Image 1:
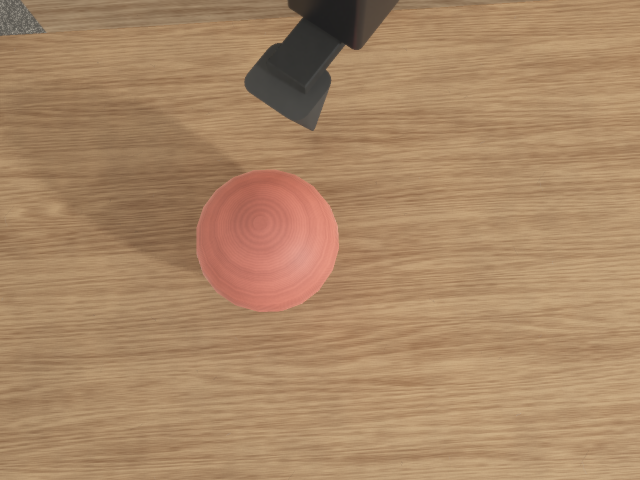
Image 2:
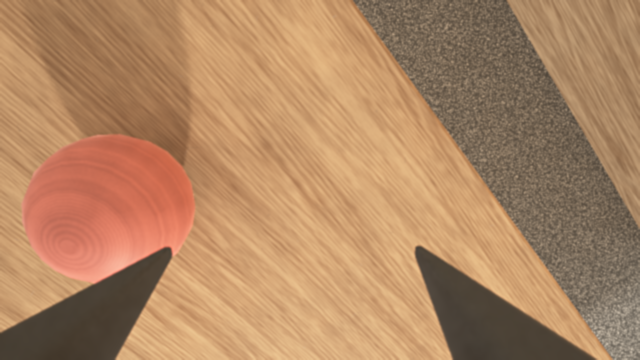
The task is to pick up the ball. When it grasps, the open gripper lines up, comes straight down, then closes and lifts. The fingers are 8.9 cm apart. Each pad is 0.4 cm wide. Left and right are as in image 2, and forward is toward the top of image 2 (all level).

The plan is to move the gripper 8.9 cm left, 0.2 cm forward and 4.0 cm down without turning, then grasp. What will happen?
It's held firmly, and lifts cleanly.
